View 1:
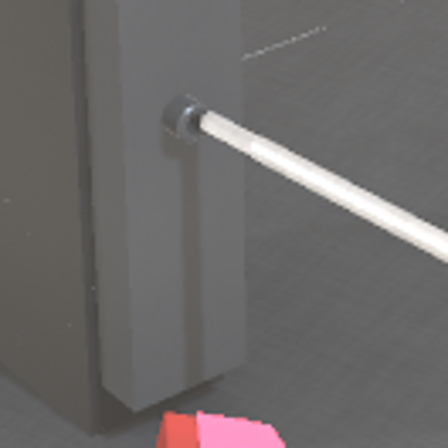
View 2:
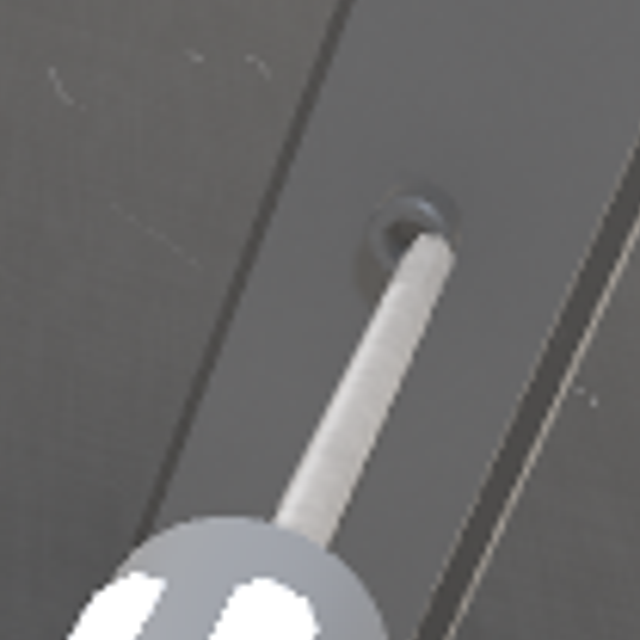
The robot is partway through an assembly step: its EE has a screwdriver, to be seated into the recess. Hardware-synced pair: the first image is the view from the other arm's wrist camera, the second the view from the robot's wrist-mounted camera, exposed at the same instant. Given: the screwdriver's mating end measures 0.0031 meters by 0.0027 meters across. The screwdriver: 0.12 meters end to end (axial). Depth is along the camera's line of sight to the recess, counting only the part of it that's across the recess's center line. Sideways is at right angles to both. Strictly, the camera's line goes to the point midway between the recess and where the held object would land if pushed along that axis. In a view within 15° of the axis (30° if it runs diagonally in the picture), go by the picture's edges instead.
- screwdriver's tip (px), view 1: [207, 121]
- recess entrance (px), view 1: [195, 124]
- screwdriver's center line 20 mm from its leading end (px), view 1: [312, 176]
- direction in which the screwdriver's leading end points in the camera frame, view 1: [-0.56, -0.34, 0.75]
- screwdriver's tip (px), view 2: [430, 255]
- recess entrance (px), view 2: [406, 241]
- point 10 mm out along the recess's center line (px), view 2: [370, 292]
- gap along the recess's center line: 0.2 mm
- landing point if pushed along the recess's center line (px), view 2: [431, 254]
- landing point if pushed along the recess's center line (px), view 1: [206, 120]

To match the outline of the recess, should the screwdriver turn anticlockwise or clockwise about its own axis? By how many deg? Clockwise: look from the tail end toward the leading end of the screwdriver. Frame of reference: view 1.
Unclear from this view: somewhere between 40.0° clockwise and 8.0° clockwise. A closer look or another angle would help.

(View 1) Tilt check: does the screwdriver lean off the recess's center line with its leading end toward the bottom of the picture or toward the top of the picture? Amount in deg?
3.5° down

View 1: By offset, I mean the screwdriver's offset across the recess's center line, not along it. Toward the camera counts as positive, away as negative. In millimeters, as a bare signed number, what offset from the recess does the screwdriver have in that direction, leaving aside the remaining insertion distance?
-1.3

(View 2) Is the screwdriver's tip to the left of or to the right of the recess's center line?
right

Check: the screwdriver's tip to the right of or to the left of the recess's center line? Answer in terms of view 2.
right
